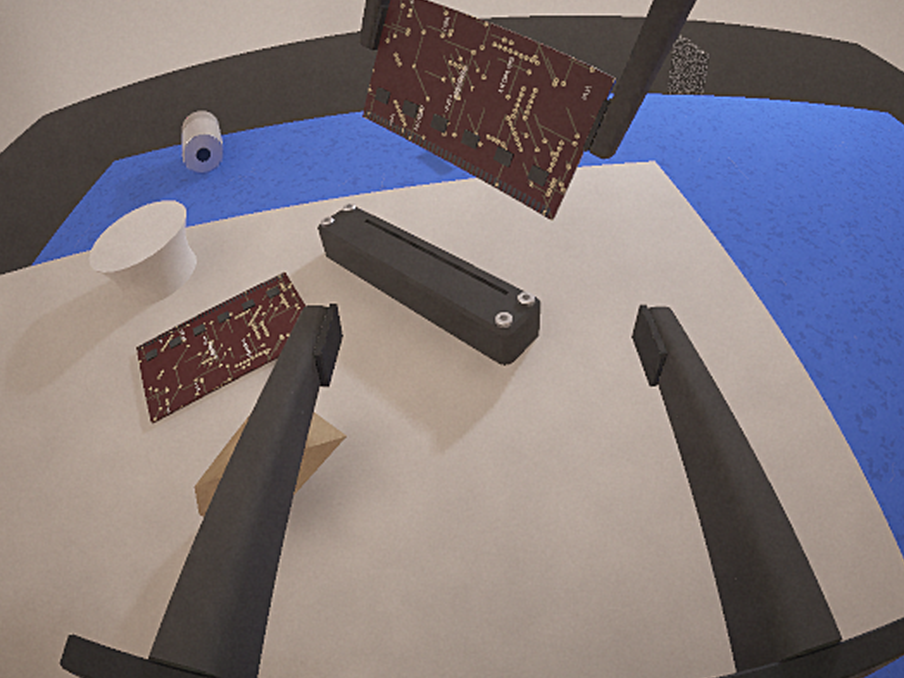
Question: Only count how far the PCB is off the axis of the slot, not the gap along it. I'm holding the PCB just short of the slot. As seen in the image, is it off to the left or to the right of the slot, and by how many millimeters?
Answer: To the right, 13.0 mm
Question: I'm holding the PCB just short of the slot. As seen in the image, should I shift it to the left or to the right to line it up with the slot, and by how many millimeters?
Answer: To the left, 13.0 mm
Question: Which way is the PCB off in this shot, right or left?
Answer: It's off to the right.
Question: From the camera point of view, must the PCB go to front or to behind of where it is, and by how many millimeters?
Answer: To behind, 13.9 mm
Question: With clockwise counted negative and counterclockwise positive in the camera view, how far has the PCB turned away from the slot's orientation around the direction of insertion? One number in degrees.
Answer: +8°
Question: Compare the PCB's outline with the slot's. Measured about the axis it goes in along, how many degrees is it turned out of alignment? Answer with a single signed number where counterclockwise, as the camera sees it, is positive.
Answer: +8 degrees
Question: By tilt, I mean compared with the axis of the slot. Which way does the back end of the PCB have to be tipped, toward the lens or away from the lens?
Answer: Toward the lens
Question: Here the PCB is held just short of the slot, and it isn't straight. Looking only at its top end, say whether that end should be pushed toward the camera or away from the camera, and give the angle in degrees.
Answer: Toward the camera, 2°
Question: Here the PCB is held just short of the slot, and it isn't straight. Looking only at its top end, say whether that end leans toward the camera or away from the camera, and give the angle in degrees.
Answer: Away from the camera, 2°
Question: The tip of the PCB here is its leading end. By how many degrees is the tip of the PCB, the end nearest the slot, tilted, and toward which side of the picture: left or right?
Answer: 21° to the left
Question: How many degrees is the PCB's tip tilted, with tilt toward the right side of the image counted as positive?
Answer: -21°
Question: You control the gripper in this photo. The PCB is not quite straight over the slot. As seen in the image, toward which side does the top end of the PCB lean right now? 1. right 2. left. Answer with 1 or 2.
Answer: 1
